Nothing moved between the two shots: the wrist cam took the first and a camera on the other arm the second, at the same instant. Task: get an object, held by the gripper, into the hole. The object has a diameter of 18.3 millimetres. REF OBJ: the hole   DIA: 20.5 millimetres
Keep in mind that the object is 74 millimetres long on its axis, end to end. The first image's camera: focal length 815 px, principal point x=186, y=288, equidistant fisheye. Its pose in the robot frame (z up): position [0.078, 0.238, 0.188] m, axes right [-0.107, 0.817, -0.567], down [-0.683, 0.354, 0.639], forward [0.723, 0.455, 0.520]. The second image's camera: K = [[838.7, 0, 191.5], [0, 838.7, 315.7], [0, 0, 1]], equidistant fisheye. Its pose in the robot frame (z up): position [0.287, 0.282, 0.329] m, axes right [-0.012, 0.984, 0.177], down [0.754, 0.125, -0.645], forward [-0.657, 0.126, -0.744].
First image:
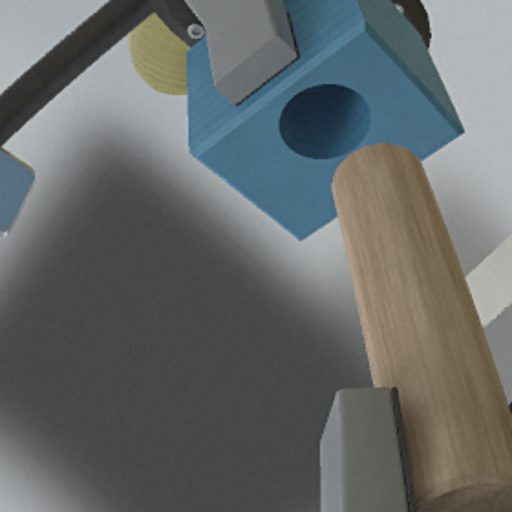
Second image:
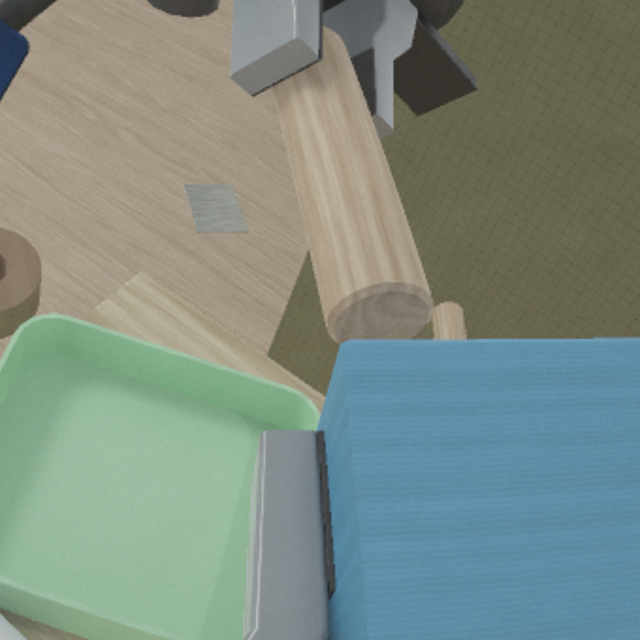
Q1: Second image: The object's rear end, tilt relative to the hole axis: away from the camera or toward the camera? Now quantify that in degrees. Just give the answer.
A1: Away, 1°
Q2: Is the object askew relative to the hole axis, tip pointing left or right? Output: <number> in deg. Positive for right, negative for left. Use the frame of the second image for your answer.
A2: 5
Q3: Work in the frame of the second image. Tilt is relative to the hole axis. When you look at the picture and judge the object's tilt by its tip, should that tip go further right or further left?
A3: The tip should go further left.
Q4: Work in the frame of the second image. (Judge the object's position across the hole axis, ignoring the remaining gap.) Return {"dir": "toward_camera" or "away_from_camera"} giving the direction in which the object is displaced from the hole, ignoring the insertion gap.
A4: {"dir": "away_from_camera"}
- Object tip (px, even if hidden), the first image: x=378, y=180
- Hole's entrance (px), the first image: x=325, y=122
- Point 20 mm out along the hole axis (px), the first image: x=339, y=181
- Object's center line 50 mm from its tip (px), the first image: x=434, y=377
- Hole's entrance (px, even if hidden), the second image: x=407, y=441
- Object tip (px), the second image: x=381, y=322
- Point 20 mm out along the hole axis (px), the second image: x=390, y=323
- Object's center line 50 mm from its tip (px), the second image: x=326, y=124
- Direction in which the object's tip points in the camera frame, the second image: [0.08, 0.79, -0.60]
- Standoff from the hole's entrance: 25 mm
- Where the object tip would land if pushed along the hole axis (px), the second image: x=401, y=463
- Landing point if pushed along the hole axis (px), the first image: x=355, y=104
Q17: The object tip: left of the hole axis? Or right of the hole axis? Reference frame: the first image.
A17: Right
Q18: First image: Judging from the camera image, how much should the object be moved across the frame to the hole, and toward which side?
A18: 7 mm toward the left
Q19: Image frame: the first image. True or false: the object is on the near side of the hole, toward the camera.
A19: True
